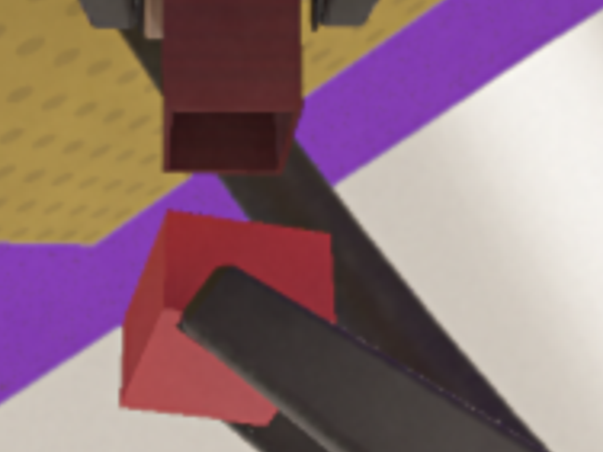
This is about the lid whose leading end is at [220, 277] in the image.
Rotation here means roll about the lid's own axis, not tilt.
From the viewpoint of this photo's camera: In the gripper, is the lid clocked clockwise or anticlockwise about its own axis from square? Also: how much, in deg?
10° clockwise
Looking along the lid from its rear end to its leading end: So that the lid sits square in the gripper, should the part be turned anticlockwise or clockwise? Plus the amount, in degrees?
10° anticlockwise
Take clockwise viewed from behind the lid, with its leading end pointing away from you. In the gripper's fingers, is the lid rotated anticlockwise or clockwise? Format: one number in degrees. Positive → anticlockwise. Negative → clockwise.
-10
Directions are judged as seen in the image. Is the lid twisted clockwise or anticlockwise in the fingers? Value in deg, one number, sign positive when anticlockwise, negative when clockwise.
-10
